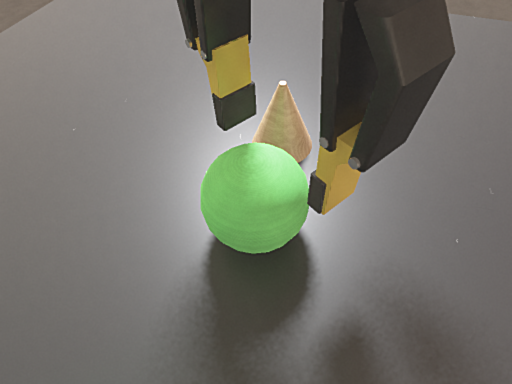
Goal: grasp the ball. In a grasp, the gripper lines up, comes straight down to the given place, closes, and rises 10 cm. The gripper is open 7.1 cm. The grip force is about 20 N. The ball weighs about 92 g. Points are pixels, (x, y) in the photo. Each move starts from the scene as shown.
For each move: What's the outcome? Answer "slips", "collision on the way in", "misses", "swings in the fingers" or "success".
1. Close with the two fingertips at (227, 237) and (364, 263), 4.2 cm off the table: collision on the way in
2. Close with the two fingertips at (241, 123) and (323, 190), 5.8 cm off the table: slips
